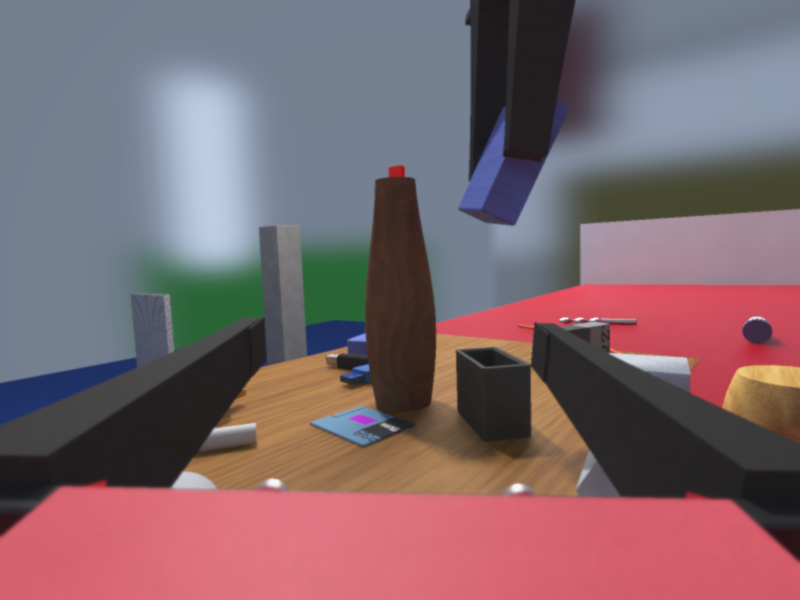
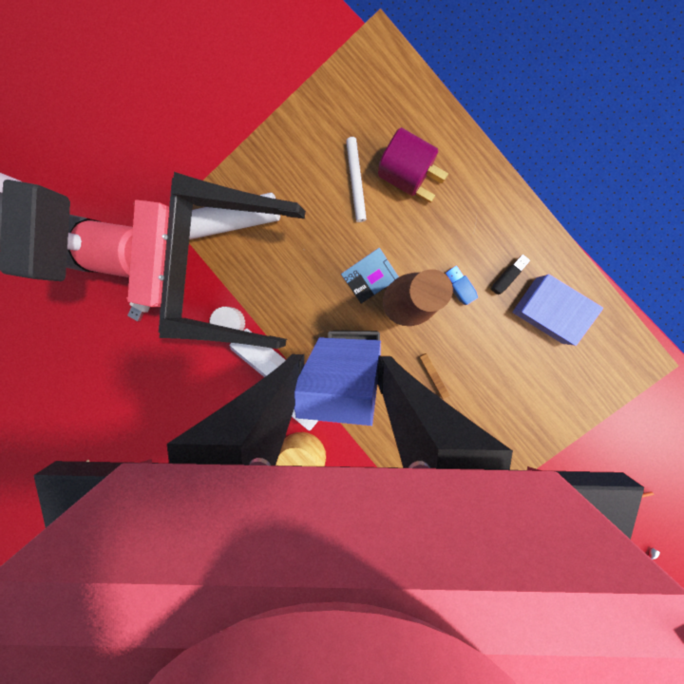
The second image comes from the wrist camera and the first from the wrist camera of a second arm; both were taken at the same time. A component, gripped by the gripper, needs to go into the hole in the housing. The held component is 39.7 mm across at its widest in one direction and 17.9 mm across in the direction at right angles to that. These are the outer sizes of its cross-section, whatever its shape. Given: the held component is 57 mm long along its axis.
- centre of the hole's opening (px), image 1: (490, 356)
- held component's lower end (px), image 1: (483, 217)
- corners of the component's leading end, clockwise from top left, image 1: (459, 210), (481, 211), (512, 225), (485, 222)
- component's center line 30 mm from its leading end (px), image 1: (510, 160)
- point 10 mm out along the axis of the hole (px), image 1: (489, 336)
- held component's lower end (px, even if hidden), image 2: (350, 350)
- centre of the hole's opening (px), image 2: (353, 345)
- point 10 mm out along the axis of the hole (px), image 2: (353, 345)
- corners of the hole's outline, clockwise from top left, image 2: (331, 334), (376, 335), (376, 355), (331, 354)
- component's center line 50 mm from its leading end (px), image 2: (334, 400)
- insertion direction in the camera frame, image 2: [0.07, -0.07, 0.99]
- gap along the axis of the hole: 69.7 mm
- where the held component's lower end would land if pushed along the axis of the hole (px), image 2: (353, 342)
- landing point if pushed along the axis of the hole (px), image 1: (486, 356)

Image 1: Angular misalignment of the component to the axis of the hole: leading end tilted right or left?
left

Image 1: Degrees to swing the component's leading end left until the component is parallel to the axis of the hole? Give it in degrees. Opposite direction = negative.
-26

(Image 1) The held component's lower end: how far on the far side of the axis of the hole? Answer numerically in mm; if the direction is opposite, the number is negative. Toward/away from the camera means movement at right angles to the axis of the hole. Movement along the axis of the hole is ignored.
-0.7

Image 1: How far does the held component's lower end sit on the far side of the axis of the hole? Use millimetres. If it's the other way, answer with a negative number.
-0.7

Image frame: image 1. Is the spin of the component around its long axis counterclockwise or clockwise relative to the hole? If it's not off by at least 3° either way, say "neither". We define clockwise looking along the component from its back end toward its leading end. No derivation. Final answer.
neither

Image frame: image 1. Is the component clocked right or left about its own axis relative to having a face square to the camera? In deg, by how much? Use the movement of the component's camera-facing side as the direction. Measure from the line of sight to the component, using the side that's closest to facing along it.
right, 17°

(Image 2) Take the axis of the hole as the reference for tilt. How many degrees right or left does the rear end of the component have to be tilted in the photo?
7° right.

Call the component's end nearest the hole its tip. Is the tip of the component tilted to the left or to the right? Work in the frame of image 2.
The tip is tilted to the right.

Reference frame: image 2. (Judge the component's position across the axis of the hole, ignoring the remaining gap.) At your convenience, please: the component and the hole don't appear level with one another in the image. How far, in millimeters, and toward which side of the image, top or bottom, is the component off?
Toward the top, 1.9 mm

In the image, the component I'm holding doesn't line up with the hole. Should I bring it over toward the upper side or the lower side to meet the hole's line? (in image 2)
lower

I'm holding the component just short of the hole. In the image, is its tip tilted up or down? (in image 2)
Up

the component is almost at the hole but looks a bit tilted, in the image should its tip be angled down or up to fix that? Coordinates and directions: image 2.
its tip should be angled down.
